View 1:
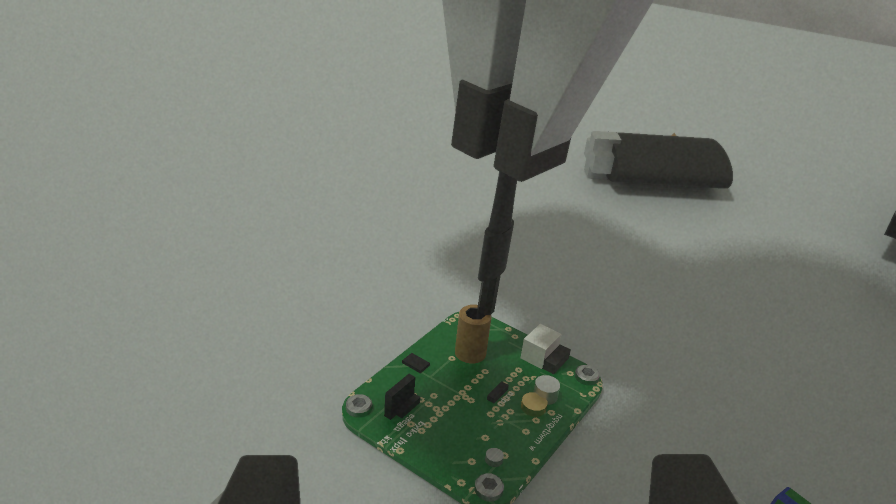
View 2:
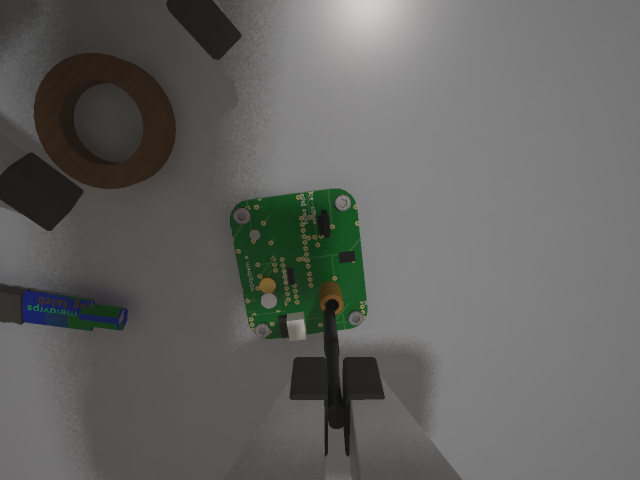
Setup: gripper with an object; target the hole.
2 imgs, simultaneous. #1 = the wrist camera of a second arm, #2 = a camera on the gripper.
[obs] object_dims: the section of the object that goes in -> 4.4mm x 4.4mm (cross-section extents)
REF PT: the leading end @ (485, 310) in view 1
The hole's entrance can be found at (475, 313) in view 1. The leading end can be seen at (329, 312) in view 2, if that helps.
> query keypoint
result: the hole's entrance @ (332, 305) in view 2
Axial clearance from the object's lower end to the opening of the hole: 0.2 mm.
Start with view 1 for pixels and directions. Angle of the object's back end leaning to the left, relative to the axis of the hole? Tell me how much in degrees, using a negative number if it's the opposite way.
-1
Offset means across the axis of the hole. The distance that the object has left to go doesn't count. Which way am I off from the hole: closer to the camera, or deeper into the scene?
Deeper into the scene.
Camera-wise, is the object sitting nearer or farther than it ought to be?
farther
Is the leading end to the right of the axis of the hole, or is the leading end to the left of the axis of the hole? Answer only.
Right
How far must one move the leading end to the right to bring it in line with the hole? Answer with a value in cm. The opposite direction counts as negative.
-0.26
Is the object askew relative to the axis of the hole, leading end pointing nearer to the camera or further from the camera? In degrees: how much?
Further, 1°
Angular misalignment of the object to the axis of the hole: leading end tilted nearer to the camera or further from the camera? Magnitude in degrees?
Further, 1°
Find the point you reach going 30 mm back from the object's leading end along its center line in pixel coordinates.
(501, 215)
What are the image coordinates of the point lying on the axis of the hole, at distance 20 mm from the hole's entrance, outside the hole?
(483, 251)
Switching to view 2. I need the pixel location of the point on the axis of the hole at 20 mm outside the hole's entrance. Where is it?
(335, 330)
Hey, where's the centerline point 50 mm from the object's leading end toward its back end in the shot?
(334, 395)
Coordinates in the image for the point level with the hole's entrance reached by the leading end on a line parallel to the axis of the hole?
(329, 312)
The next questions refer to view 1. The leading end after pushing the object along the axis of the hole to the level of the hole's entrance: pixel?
(485, 311)
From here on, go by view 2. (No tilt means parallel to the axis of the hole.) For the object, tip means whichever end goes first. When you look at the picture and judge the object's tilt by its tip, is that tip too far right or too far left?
The tip is too far right.
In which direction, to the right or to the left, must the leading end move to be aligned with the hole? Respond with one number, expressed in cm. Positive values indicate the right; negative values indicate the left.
0.14
